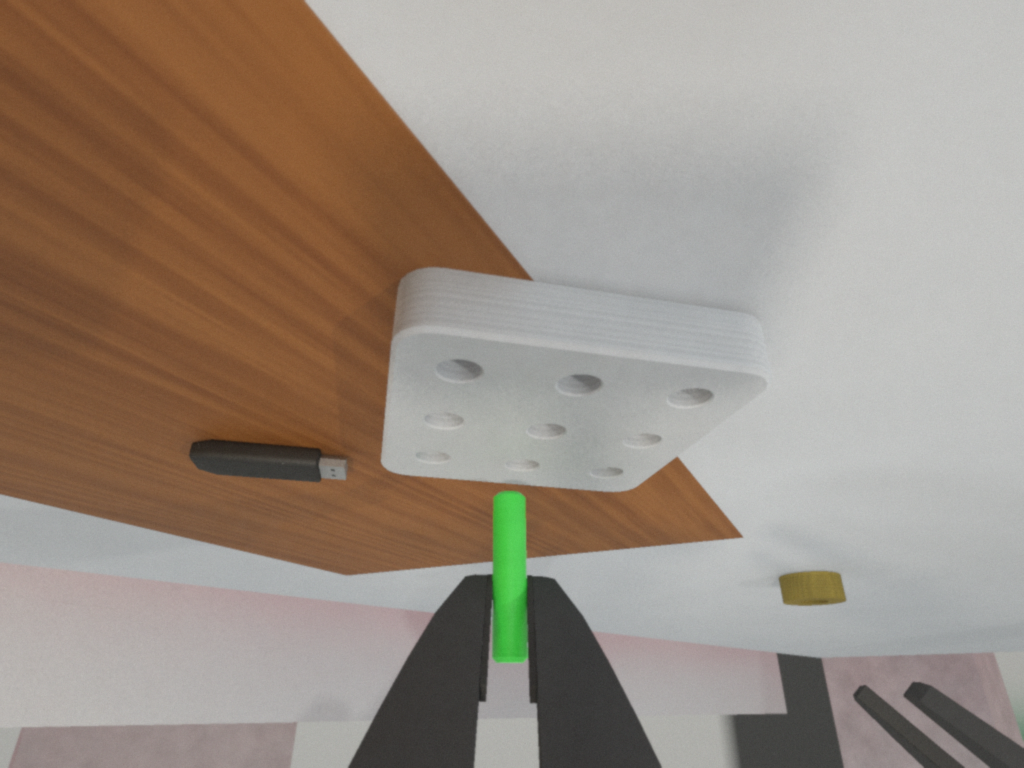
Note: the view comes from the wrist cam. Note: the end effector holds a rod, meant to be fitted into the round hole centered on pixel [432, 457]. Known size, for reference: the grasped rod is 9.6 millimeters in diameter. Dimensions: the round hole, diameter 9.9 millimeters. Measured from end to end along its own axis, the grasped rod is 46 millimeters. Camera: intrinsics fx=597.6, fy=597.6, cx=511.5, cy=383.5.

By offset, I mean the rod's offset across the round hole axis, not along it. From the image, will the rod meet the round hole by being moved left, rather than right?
Yes
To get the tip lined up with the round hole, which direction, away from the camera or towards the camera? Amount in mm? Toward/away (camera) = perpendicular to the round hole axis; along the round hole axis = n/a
towards, 8.8 mm
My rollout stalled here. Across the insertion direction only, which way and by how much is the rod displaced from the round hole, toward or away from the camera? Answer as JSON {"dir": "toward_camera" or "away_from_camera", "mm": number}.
{"dir": "away_from_camera", "mm": 8.8}
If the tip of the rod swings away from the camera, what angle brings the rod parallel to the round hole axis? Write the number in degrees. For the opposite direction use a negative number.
0
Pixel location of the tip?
(509, 494)
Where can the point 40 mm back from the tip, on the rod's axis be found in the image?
(509, 638)
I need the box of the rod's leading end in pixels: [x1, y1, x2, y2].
[497, 490, 521, 497]
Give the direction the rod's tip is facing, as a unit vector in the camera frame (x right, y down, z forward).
[0.00, -0.89, 0.46]
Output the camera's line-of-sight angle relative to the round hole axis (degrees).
70°
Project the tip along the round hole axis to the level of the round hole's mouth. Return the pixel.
(509, 470)
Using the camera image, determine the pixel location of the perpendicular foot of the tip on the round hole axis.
(430, 482)
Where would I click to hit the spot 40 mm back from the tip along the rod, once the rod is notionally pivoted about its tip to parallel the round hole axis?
(507, 638)
